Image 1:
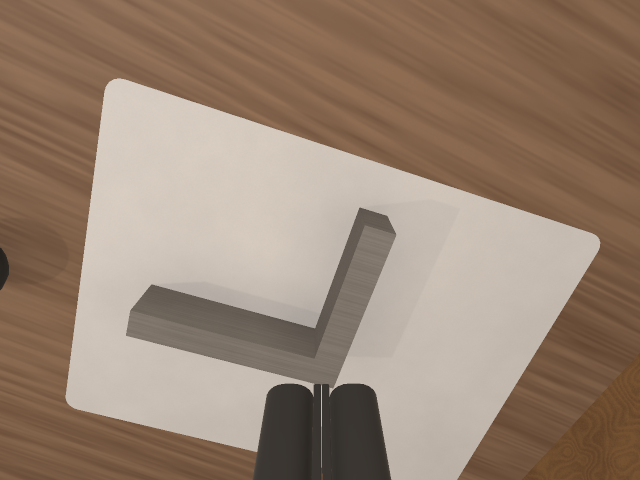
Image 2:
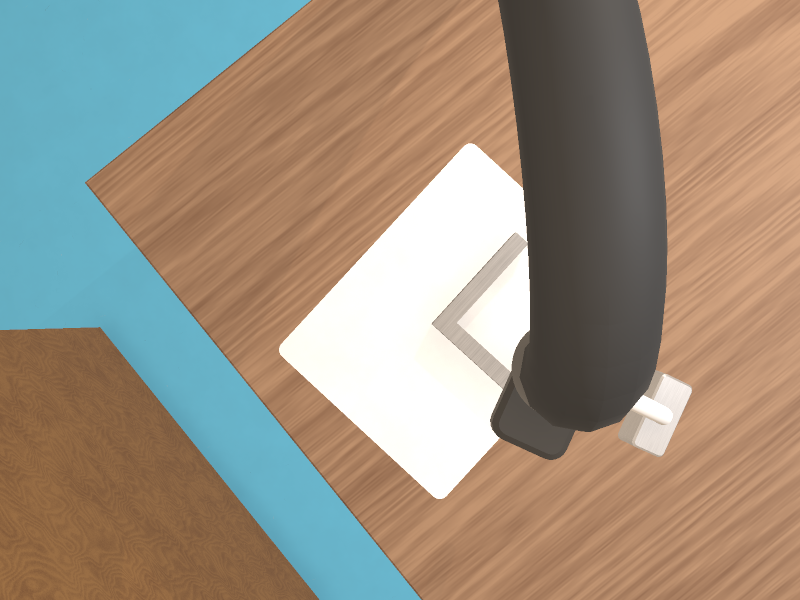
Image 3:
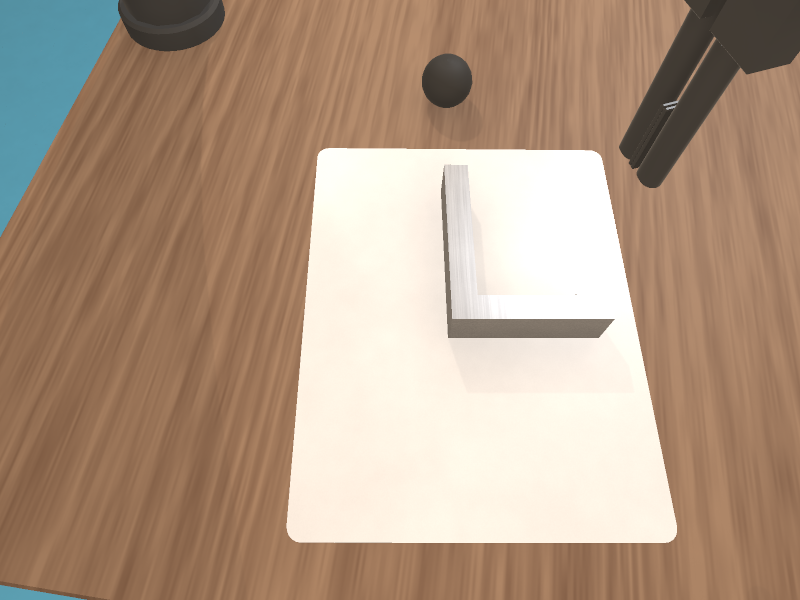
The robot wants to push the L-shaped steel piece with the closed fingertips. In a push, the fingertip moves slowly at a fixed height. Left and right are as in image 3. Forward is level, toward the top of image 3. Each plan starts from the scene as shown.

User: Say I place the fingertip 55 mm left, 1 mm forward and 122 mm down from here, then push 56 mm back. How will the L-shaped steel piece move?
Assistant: It slides along with almost no turn.

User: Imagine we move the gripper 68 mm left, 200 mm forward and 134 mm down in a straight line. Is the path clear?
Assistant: No.

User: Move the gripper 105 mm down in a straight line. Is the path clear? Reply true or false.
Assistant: true

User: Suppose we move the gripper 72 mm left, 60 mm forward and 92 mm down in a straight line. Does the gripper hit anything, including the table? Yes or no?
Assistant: No
